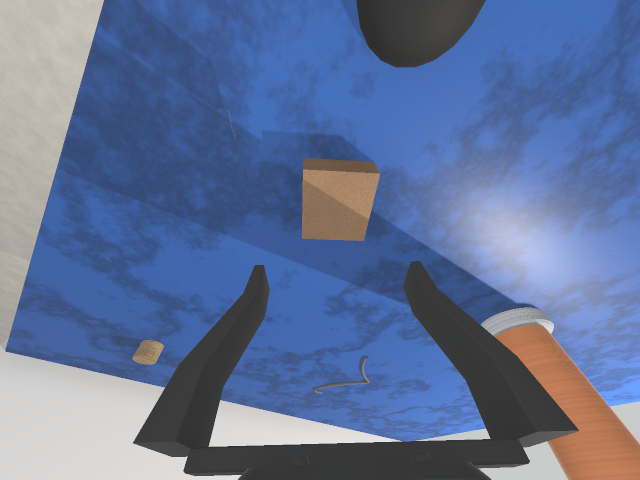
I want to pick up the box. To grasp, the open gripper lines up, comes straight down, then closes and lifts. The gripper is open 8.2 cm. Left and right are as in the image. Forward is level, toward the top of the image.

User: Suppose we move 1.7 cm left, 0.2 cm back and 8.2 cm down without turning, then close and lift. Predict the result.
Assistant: A finger hits the box on the way in.
